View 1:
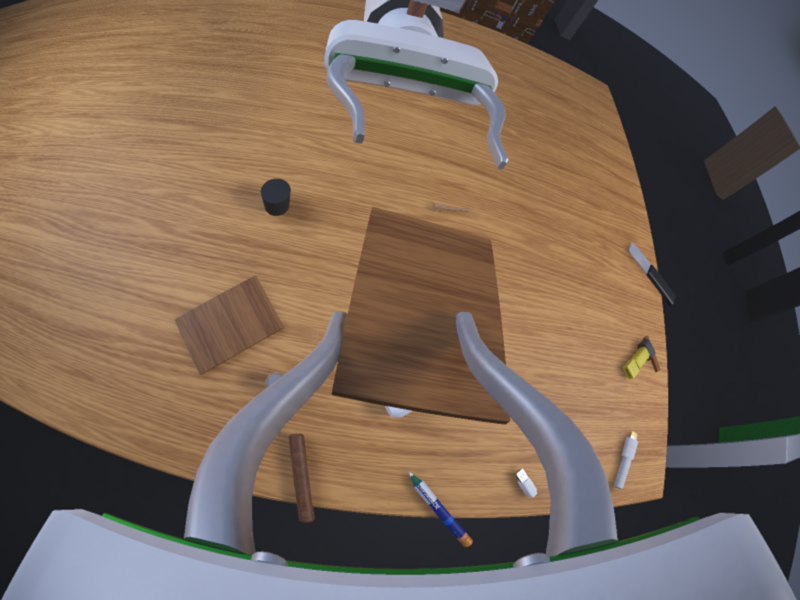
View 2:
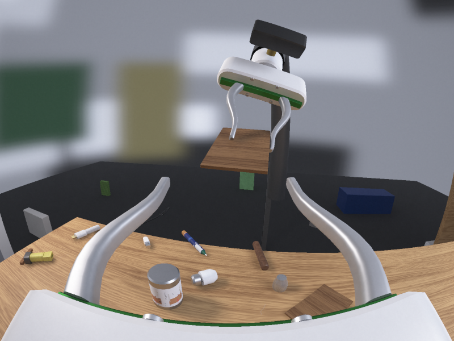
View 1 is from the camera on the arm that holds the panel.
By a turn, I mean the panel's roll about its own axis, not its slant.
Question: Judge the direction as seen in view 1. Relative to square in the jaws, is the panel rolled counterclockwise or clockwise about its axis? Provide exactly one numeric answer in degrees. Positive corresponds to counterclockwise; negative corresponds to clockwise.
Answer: -15
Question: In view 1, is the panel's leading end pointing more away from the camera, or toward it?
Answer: away
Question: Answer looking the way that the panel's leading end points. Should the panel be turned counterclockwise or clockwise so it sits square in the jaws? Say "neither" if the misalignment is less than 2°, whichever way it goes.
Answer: counterclockwise
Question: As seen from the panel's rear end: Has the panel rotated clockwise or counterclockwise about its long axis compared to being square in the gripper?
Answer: clockwise
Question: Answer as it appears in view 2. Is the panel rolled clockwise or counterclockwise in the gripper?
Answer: counterclockwise
